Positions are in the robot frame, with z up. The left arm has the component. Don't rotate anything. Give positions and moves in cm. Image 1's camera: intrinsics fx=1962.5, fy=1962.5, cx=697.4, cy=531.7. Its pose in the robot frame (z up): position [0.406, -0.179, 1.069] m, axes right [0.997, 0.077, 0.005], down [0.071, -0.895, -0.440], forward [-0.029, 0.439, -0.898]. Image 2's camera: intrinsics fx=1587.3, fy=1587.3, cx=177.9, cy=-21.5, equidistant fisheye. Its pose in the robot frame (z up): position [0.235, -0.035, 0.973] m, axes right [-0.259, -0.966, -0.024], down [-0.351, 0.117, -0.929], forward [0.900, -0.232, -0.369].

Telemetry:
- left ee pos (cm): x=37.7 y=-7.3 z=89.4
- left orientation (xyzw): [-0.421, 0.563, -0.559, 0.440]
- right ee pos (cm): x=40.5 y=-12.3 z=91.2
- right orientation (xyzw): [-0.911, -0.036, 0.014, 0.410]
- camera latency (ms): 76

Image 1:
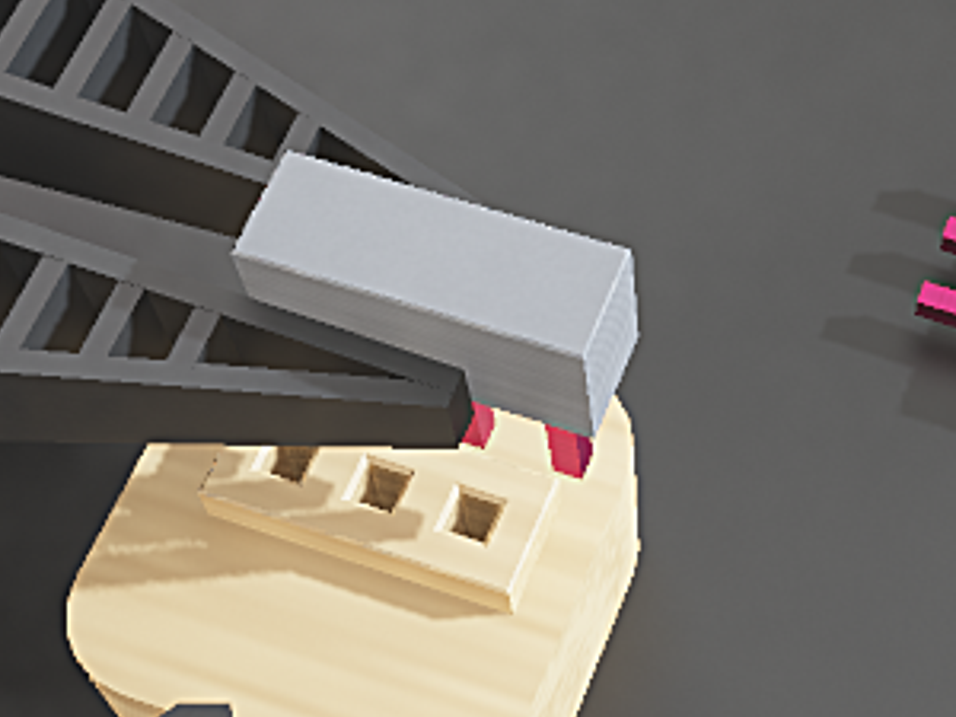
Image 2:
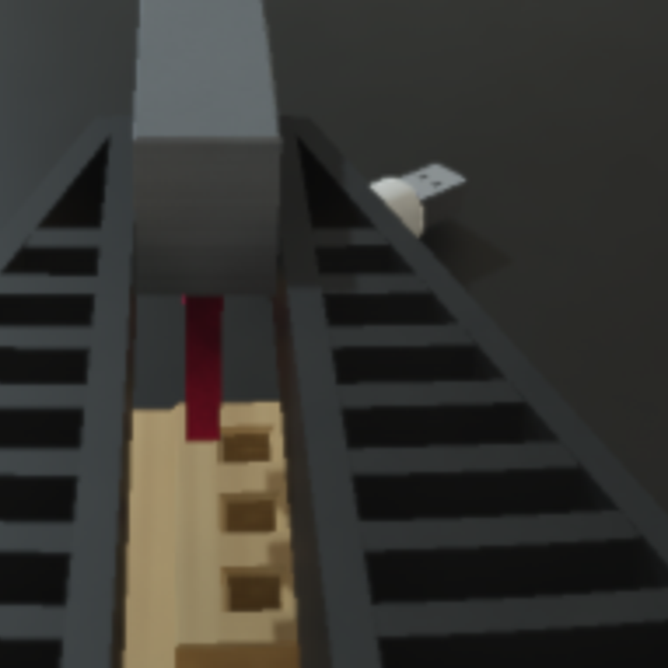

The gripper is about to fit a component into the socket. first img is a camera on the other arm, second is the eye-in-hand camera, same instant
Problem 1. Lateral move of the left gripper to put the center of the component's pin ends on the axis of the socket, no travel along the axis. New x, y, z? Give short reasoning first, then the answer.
Now at x=37.7 y=-7.3 z=89.4
Move by x=-1.3 y=-0.2 z=0.0
x: 37.7 - 1.3 = 36.4
y: -7.3 - 0.2 = -7.5
z: 89.4 + 0.0 = 89.4
So: x=36.4 y=-7.5 z=89.4
